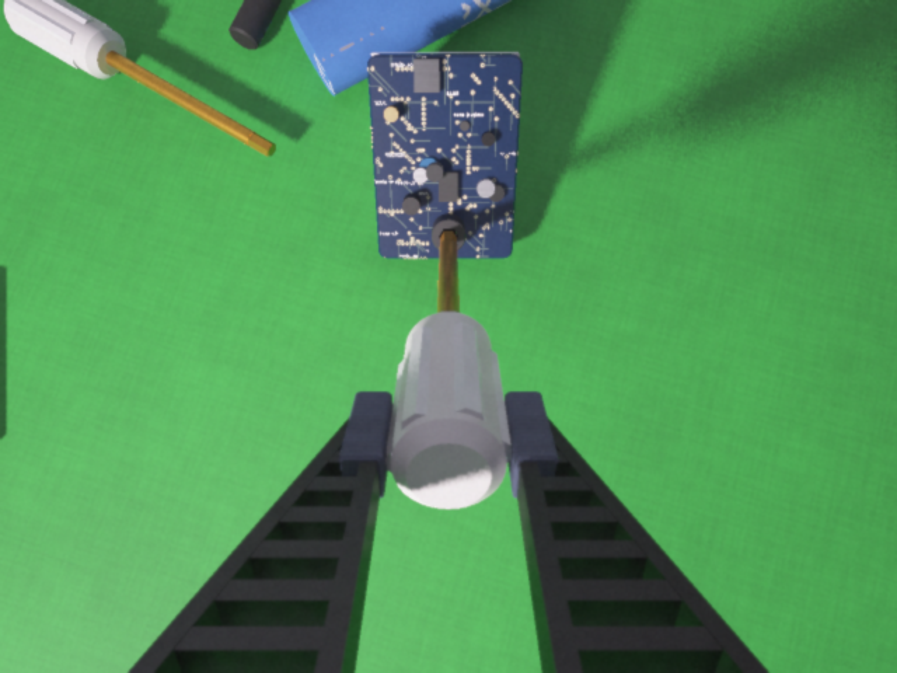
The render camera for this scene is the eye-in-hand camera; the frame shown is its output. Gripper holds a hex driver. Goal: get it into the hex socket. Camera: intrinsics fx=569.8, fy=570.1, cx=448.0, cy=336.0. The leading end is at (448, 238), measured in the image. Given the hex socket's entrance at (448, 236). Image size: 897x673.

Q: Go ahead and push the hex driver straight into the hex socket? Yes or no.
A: Yes. It's lined up and straight, so push it straight in.
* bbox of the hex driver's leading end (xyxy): [440, 231, 456, 245]
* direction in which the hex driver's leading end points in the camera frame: [0.00, -0.47, 0.88]
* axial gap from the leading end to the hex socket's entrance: 1.6 mm
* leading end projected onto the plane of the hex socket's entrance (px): (448, 237)
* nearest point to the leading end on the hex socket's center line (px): (448, 238)
